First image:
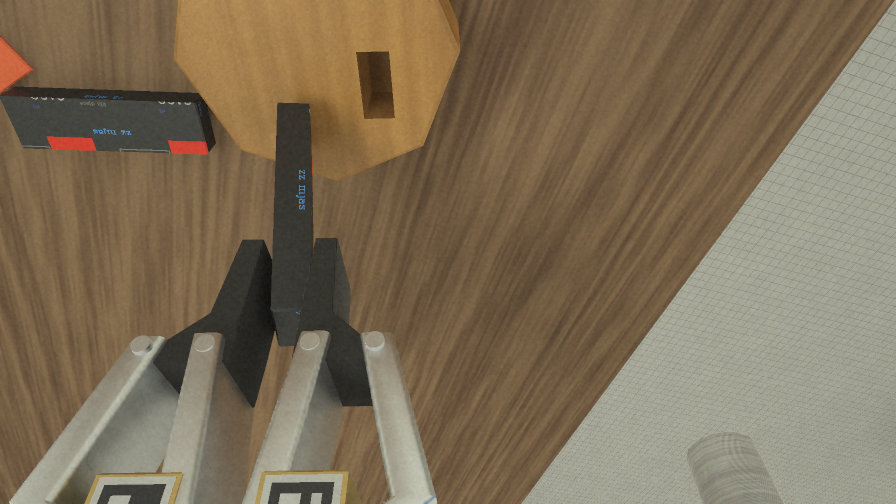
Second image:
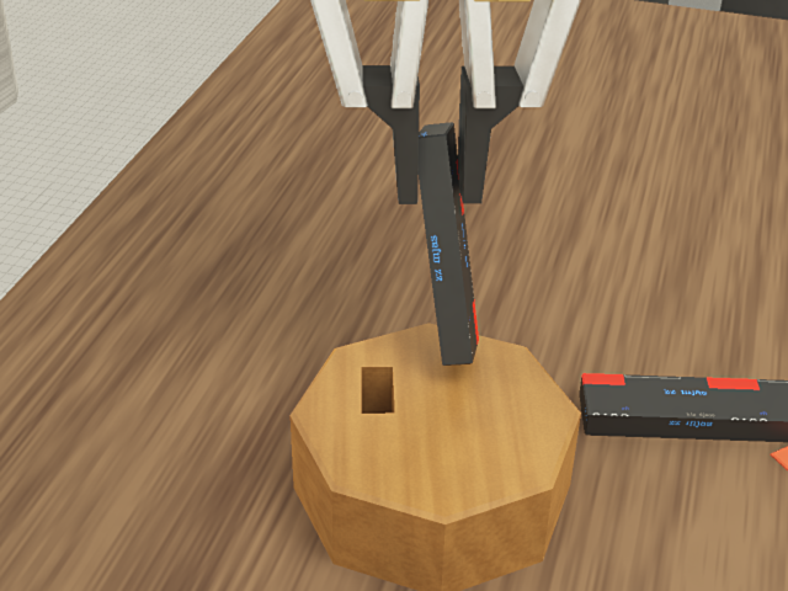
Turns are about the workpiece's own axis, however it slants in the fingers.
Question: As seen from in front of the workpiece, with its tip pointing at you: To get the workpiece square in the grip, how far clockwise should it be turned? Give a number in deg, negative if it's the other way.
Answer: 11
